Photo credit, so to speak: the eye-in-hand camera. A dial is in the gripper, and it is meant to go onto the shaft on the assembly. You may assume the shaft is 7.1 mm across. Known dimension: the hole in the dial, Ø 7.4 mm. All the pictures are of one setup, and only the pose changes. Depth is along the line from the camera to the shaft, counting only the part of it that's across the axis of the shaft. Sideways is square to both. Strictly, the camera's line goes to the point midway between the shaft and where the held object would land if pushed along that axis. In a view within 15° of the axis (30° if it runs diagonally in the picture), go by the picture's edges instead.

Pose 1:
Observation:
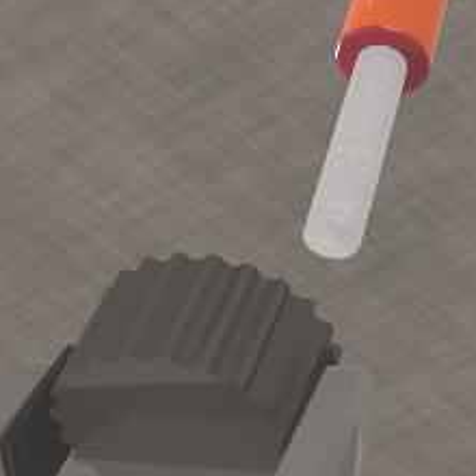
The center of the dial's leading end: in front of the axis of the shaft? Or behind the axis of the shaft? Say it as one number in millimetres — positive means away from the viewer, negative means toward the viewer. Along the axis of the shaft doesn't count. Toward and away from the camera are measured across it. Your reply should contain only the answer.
-5.8
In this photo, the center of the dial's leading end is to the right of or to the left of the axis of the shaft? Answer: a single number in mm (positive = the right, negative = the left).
-8.4
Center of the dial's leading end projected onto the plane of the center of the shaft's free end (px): [273, 190]

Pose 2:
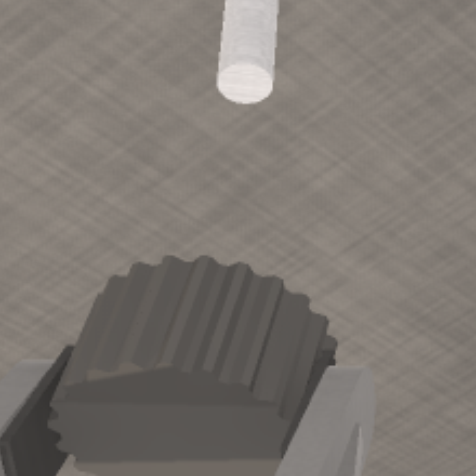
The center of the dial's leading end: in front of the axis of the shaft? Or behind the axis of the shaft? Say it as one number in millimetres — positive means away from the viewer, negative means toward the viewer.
-2.6
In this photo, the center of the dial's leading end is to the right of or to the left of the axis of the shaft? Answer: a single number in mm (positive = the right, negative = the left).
-0.7
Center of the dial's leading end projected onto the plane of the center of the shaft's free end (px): [240, 68]
